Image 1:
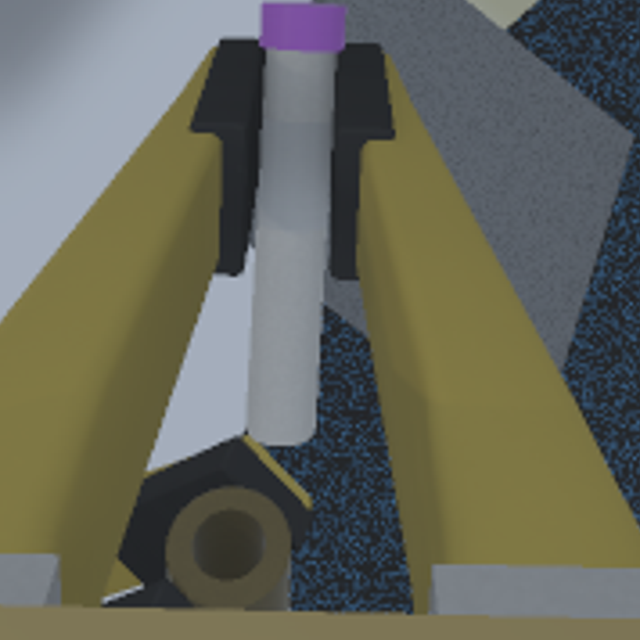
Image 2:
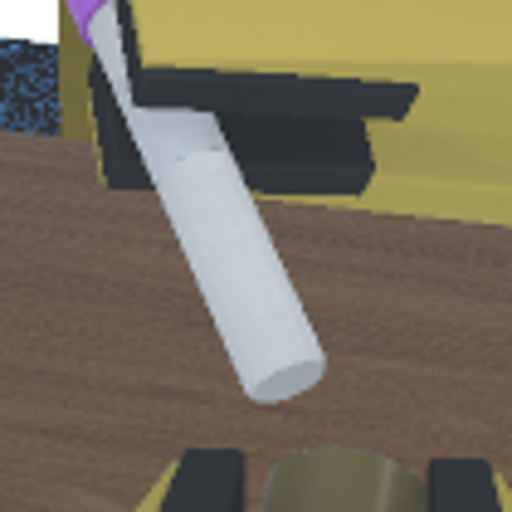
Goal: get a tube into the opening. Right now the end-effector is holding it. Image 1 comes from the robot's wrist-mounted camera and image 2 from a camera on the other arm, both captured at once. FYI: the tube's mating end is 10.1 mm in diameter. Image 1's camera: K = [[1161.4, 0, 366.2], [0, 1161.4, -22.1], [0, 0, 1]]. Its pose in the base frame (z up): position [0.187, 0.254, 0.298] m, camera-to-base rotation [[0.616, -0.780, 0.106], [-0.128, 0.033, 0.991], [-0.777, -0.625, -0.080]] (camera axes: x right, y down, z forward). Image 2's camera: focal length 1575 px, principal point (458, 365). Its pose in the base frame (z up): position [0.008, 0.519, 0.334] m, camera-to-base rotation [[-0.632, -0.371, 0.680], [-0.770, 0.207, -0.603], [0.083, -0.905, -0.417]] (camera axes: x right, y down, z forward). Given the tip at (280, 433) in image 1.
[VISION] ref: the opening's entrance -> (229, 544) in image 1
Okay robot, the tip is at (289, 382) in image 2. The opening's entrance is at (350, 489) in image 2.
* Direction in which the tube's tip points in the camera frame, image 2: [0.42, 0.84, -0.35]
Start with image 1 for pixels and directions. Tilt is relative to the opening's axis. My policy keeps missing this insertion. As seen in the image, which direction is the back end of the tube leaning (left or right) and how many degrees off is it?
Right, 3 degrees
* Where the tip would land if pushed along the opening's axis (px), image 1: (278, 492)
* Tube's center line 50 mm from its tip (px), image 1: (299, 85)
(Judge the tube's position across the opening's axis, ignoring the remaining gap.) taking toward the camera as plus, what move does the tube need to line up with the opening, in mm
+7.7 mm
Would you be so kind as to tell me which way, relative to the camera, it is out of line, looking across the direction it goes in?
Away from the camera
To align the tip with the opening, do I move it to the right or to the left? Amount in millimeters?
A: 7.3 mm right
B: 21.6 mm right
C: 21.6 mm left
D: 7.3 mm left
D
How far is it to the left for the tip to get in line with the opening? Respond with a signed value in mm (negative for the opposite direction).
7.3
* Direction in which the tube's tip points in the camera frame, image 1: [-0.06, 1.00, 0.02]
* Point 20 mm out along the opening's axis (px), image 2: (379, 342)
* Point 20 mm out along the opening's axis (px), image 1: (227, 465)
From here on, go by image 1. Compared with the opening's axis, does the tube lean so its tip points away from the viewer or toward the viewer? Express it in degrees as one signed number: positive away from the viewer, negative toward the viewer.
-34
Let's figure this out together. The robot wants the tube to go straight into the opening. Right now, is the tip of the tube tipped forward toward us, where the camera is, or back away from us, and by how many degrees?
Forward toward us, 34 degrees.
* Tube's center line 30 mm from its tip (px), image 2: (196, 177)
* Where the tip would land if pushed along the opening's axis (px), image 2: (263, 494)
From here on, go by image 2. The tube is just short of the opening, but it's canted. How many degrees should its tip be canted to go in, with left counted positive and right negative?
+34°
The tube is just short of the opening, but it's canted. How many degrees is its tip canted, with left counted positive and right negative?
-34°
